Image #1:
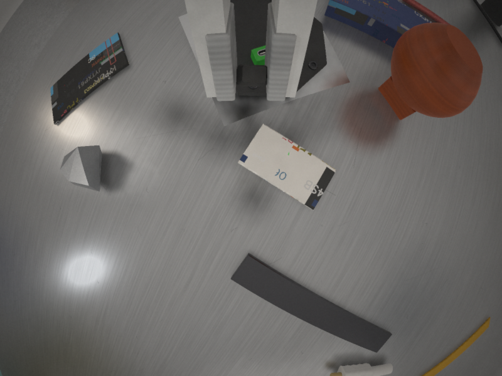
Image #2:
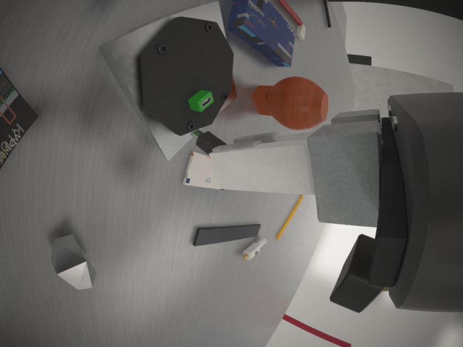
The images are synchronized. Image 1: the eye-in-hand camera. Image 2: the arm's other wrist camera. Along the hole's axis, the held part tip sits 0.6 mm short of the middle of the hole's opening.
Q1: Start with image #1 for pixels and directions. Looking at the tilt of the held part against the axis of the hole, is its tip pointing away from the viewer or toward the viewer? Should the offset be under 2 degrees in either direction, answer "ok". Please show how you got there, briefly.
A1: Tip at [244, 79]
30 mm back along its center line: [249, 76]
If it were straight, that would be at [246, 54]
The difference has a component of 19.5 px toward the viewer
At about 2.09 px/mm, that's 19.5 / 2.09 = 9.3 mm
Its back end leans asin(9.3 / 30) = 18° that way, so its tip points away from the viewer
Answer: away
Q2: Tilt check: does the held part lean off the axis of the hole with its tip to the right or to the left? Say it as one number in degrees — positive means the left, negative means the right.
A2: 6
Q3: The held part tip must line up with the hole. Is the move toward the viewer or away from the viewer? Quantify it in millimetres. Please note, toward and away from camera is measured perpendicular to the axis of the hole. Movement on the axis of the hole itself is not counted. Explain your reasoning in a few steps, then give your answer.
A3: Image #1: tip at [244, 79], hole at [265, 51]
Image #2: tip at [194, 132], hole at [206, 101]
Let g be the gap along the axis, d the offset away from image #1's camera, and s the offset to the right in image #1
s ≈ -8.9 mm
In image #1 it looks -17.7 mm out along the axis: 0.49 g + 0.87 d + 0.06 s = -17.7
In image #2 it looks -3.1 mm out along the axis: 0.76 g - 0.11 d + 0.64 s = -3.1
Solving: g = 0.5 mm, d = -20.0 mm
Answer: away, 20.0 mm
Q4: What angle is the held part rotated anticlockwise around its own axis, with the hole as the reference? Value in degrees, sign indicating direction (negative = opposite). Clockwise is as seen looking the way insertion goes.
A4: -23
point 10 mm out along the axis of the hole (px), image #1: [267, 43]
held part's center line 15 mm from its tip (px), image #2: [211, 144]
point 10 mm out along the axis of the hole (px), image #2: [217, 104]
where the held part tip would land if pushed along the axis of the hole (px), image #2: [193, 131]
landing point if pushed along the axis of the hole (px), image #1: [244, 79]
